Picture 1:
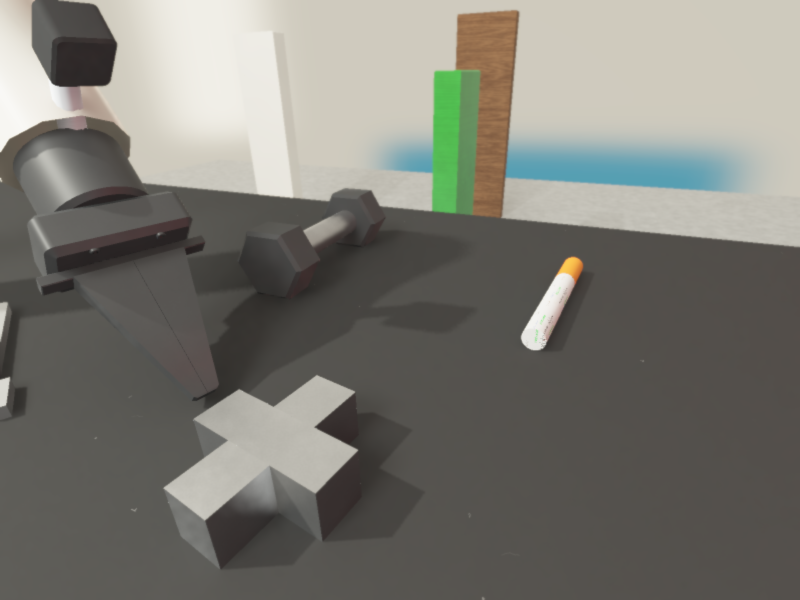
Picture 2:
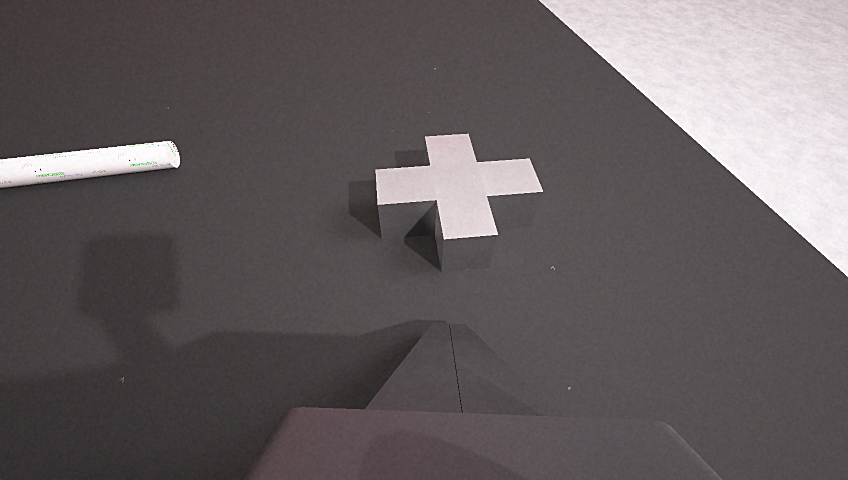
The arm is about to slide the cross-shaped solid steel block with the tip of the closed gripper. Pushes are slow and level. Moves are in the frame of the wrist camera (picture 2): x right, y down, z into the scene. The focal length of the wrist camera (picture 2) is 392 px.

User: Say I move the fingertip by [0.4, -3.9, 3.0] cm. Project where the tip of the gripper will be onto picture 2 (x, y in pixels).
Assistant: [453, 241]

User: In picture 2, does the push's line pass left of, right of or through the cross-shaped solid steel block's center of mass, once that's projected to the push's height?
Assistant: Through it

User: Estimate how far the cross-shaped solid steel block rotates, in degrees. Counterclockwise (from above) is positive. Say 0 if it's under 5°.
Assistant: 0

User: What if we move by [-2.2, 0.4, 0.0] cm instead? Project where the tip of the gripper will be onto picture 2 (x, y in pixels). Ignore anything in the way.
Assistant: [397, 341]

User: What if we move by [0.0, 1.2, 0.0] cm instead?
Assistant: [448, 359]
